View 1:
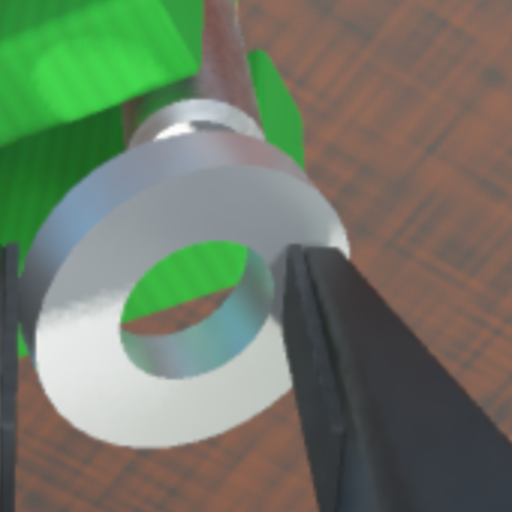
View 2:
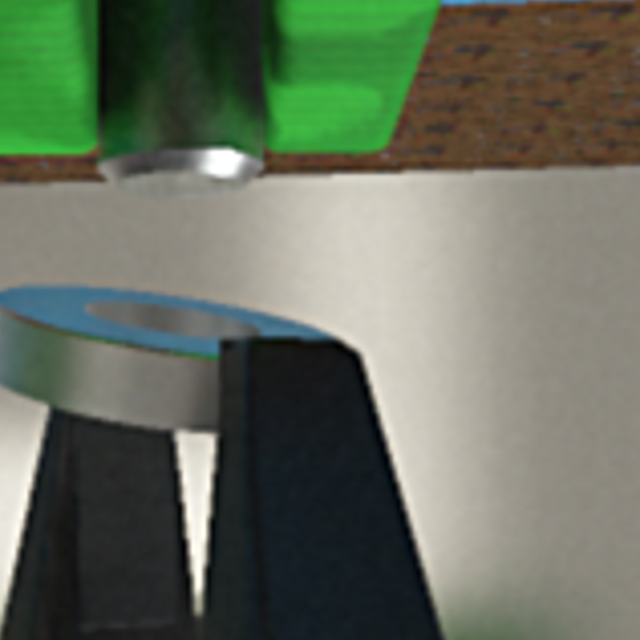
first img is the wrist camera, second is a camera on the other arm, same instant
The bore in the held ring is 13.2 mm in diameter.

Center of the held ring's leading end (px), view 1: [172, 270]
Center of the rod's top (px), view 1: [198, 169]
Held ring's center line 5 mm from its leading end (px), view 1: [196, 308]
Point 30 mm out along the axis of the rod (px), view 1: [237, 414]
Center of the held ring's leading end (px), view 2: [172, 319]
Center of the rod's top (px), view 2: [181, 185]
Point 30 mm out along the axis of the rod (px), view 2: [186, 579]
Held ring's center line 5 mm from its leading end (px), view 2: [163, 385]
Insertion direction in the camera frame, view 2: [-0.01, -1.00, 0.02]
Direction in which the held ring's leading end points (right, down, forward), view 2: [0.14, -0.96, -0.23]
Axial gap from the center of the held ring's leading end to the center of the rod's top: 11 mm
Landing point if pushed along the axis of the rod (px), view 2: [171, 175]
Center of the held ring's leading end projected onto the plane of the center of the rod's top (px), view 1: [163, 193]
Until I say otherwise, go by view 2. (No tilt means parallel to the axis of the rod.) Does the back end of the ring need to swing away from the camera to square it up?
No
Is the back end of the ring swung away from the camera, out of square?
Yes
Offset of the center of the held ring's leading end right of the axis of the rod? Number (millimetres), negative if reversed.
-1
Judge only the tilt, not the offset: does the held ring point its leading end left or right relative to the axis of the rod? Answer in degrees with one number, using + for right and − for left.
+9.0
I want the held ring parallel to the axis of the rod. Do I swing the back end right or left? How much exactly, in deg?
Right, 9.0°
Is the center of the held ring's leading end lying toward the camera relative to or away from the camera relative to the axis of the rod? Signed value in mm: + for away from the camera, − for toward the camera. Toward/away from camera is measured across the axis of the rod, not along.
-4
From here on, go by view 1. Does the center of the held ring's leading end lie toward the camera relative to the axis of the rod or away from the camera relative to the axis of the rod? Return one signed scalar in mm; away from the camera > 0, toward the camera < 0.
+2
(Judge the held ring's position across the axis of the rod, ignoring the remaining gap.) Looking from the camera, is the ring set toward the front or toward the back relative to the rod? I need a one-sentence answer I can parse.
It is set toward the back.
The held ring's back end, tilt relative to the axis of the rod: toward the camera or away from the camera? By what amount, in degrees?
Away, 3.7°
